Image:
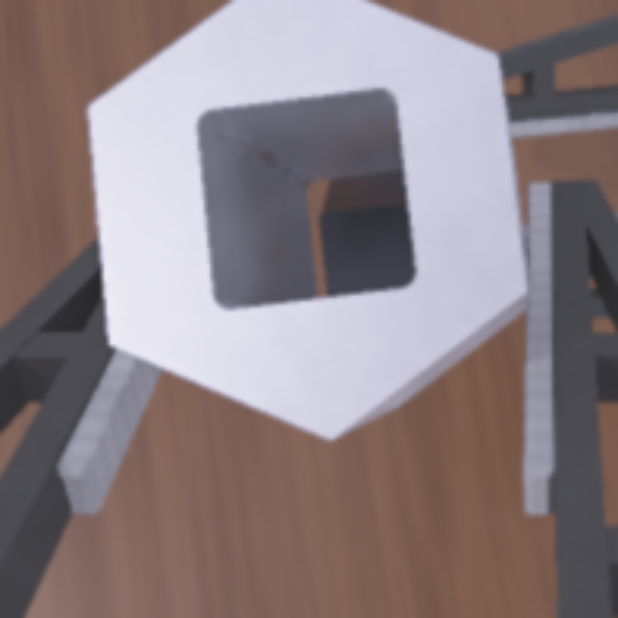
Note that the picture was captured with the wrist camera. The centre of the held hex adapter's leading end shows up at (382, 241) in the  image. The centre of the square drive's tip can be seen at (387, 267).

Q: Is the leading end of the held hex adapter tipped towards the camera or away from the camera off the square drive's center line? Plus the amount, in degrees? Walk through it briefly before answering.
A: Leading end at (382, 241)
30 mm back along its center line: (321, 207)
If it were straight, that would be at (373, 362)
The difference has a component of 142.1 px towards the camera
At about 13.73 px/mm, that's 142.1 / 13.73 = 10.3 mm
Its tail end leans asin(10.3 / 30) = 20° that way, so its leading end points away from the camera
Answer: away, 20°
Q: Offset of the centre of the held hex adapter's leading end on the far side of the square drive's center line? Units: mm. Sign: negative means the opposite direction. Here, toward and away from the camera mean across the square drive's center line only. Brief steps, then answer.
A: Leading end at (382, 241), square drive at (387, 267)
Gap along the axis ≈ 7.7 mm
Pushed straight on, it lands at (383, 220)
Its miss has a component of 46.6 px towards the camera
Scale that way ≈ 9.47 px/mm
Offset = 46.6 / 9.47 = 4.9 mm
Answer: -4.9
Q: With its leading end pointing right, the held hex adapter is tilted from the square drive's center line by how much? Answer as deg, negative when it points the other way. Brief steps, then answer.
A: Leading end at (382, 241)
30 mm back along its center line: (321, 207)
If it were straight, that would be at (373, 362)
The difference has a component of 60.6 px left
At about 14.6 px/mm, that's 60.6 / 14.6 = 4.2 mm
Its tail end leans asin(4.2 / 30) = 8° that way, so its leading end points right
Answer: +8
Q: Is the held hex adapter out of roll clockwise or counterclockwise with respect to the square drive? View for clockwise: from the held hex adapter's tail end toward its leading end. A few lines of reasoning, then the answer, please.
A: Across its leading end, its midline runs from (365, 92) to (399, 394)
Matched to the square drive, that would run from (372, 91) to (391, 395)
So it's rolled about 3° counterclockwise
Answer: counterclockwise
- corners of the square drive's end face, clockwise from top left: (317, 212), (444, 201), (454, 319), (330, 331)
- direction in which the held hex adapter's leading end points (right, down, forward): [0.01, 0.10, 0.99]
